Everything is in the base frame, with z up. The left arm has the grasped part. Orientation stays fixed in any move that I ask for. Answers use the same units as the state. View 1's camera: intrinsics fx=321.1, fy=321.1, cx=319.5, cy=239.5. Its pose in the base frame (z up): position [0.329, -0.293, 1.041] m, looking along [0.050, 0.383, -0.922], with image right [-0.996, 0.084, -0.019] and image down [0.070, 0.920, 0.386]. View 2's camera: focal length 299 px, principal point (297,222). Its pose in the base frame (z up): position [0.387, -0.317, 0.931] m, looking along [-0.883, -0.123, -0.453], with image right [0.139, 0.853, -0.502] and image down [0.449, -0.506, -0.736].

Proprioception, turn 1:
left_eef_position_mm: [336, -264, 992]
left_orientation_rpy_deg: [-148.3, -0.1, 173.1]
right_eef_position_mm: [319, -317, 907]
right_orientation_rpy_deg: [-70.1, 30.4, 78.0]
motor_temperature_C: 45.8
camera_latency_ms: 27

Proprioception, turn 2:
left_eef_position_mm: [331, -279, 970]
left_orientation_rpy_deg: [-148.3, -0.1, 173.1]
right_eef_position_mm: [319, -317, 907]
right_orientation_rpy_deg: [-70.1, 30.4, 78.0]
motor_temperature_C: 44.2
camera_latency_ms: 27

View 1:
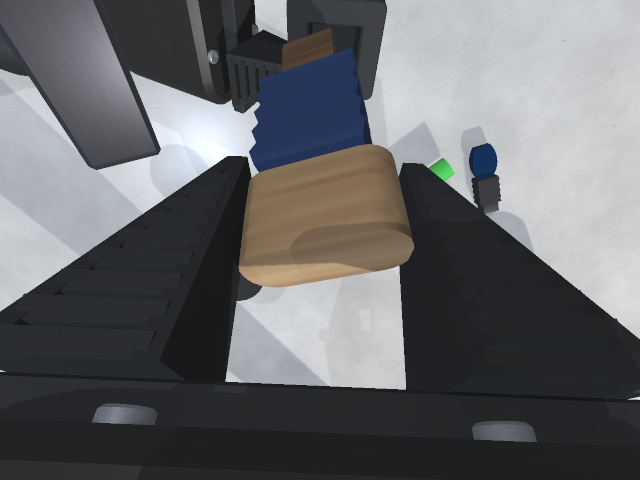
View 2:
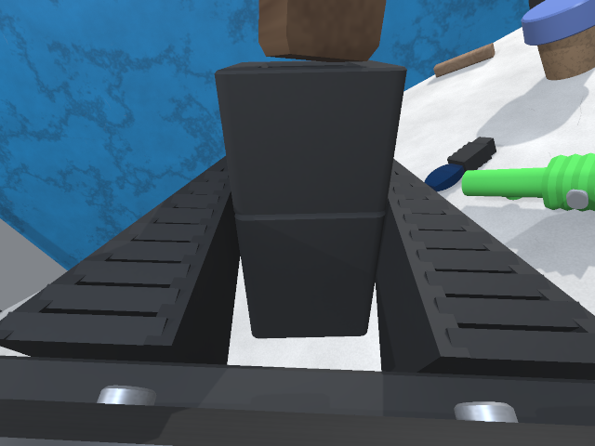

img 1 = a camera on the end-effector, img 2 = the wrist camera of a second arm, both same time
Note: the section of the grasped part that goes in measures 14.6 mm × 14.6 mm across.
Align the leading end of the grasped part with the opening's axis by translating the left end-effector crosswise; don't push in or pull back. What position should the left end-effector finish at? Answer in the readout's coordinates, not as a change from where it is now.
[325, -279, 970]

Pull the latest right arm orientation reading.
[-70.1, 30.4, 78.0]
